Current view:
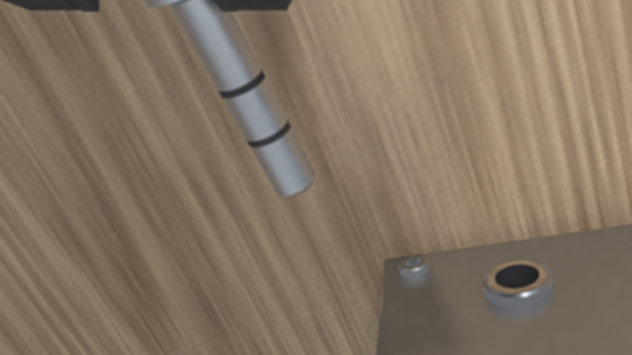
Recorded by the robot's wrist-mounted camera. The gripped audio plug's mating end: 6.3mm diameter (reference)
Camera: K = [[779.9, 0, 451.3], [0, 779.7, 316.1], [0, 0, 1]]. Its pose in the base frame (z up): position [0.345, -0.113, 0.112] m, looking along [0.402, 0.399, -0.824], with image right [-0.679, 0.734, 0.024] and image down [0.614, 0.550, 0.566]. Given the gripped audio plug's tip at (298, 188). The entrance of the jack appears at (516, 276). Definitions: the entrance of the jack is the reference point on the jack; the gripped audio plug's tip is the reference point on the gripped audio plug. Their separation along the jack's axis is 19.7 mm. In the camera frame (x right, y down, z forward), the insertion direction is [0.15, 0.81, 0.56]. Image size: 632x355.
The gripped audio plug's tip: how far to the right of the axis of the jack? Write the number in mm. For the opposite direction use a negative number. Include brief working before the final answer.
Tip at (298, 188), jack at (516, 276)
Gap along the axis ≈ 19.7 mm
Pushed straight in, it lands at (330, 300)
Its miss has a component of 187.7 px to the left
Scale that way ≈ 6.35 px/mm
Offset = 187.7 / 6.35 = 29.6 mm
=> -29.6
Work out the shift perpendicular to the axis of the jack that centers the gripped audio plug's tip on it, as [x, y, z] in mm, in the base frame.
[-23.3, 18.7, 0.7]
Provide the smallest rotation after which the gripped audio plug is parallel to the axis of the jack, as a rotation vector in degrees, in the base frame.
[4, -4, -10]
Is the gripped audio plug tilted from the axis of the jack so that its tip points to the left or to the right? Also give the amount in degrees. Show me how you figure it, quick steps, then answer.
Tip at (298, 188)
20 mm back along its center line: (229, 61)
If it were straight, that would be at (258, 49)
The difference has a component of 29.6 px to the left
At about 7.75 px/mm, that's 29.6 / 7.75 = 3.8 mm
Its rear end leans asin(3.8 / 20) = 11° that way, so its tip points to the right
=> Right, 11 deg
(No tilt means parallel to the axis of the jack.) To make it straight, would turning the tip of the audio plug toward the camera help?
Yes
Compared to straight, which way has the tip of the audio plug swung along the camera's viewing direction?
Away from the camera
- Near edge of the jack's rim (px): (521, 288)
